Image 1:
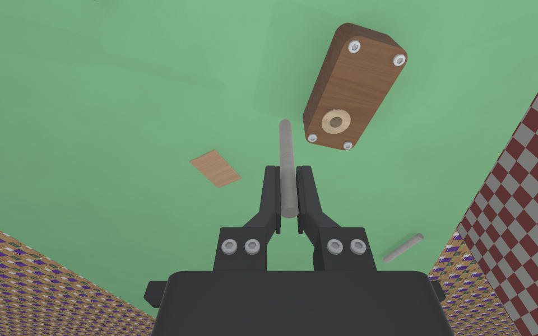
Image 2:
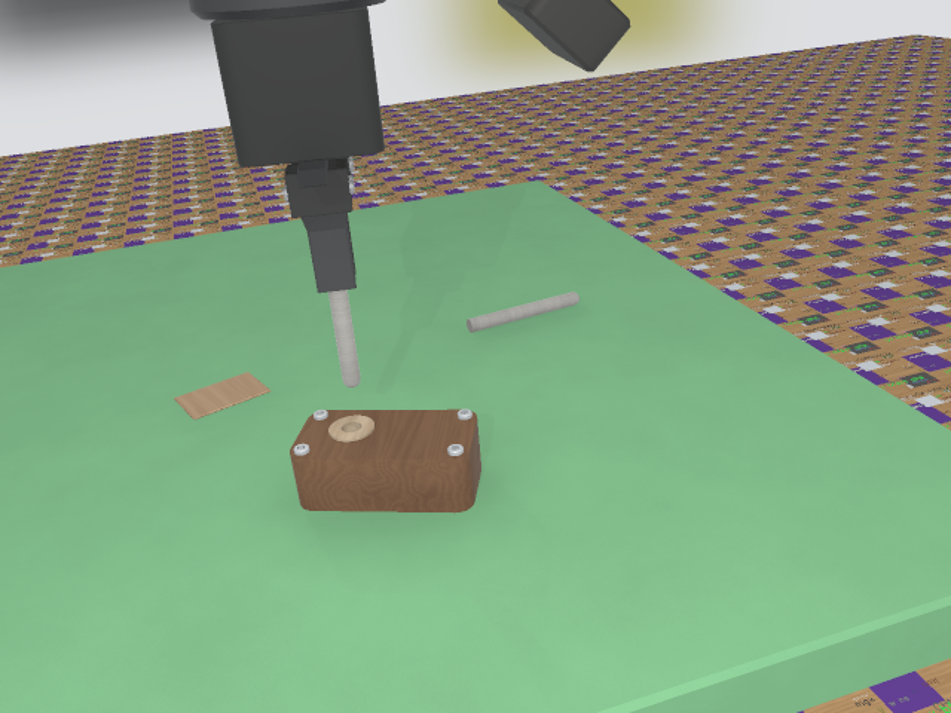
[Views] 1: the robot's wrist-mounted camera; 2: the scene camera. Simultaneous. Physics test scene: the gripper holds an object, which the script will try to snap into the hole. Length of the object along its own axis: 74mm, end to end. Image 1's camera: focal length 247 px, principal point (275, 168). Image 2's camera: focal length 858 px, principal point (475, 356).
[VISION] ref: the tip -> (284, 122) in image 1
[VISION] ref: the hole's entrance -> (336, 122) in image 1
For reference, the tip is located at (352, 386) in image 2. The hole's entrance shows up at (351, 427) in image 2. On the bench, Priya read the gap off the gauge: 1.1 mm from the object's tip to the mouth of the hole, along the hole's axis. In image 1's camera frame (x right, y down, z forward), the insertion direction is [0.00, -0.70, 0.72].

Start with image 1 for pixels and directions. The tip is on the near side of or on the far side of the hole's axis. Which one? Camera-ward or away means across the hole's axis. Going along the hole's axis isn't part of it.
near side

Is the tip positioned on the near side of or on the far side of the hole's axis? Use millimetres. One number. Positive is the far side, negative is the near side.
-9

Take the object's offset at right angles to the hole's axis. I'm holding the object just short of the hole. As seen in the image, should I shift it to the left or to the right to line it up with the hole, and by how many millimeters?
To the right, 33 mm

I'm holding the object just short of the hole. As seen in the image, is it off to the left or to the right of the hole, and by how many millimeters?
To the left, 33 mm

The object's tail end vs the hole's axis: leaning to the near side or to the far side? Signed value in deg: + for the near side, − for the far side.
0.0

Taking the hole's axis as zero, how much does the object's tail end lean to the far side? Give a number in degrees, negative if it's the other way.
0.0
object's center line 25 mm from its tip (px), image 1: (286, 145)
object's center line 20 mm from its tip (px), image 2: (346, 347)
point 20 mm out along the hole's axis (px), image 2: (344, 385)
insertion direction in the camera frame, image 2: [0.08, 0.89, 0.44]
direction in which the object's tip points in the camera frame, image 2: [0.08, 0.89, 0.44]
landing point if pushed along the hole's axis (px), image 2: (353, 388)
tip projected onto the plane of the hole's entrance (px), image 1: (284, 121)

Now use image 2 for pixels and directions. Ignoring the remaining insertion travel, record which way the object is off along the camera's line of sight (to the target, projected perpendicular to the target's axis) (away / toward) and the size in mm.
Away, 34 mm
